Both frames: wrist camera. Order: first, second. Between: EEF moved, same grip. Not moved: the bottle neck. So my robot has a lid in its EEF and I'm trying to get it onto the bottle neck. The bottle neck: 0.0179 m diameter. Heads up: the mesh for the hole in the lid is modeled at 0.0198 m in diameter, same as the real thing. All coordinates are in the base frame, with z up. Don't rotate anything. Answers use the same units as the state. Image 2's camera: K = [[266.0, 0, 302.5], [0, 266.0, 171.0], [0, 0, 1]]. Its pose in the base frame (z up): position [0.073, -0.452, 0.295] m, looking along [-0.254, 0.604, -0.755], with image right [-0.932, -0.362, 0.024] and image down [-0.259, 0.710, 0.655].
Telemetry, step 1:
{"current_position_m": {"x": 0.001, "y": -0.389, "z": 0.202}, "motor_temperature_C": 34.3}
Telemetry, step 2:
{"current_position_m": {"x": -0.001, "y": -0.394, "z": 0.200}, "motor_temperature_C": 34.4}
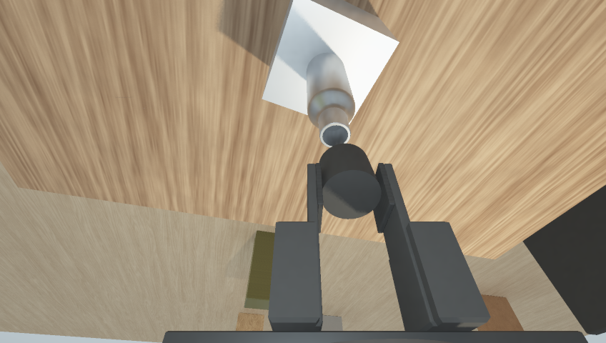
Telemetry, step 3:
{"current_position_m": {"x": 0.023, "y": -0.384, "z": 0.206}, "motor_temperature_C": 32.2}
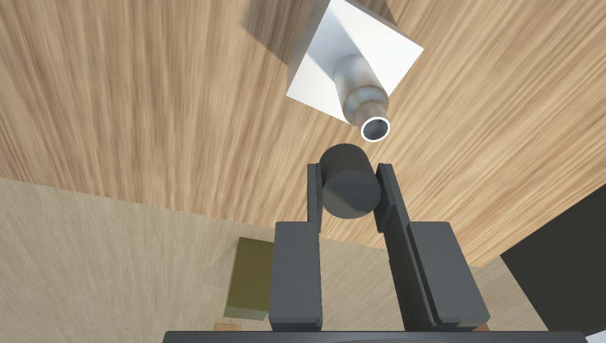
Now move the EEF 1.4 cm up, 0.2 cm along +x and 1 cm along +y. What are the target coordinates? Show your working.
Now at {"x": 0.023, "y": -0.384, "z": 0.206}
Move by {"x": 0.002, "y": 0.010, "z": 0.014}
x: 0.023 + 0.002 = 0.025
y: -0.384 + 0.010 = -0.374
z: 0.206 + 0.014 = 0.220
Answer: {"x": 0.025, "y": -0.374, "z": 0.220}
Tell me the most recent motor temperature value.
32.2 C
